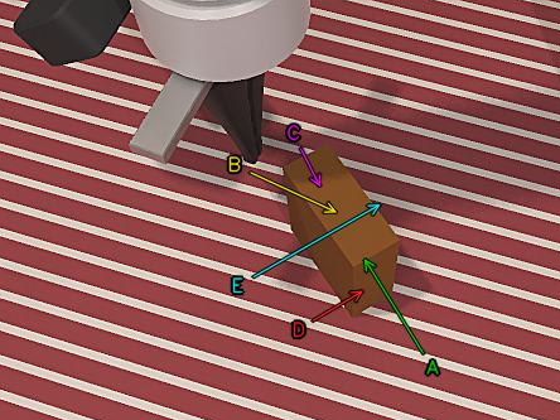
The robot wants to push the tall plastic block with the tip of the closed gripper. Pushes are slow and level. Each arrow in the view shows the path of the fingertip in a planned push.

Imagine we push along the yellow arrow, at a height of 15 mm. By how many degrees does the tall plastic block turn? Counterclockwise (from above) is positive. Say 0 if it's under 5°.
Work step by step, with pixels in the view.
The push goes from (250, 172) to (335, 211).
In the view, it goes mostly right.
The center of mass is at (340, 234). Projected to the push's height, it's at (340, 248).
The push's line passes above the center of mass.
Pushing right, above the center of mass, turns it clockwise.
Answer: -6
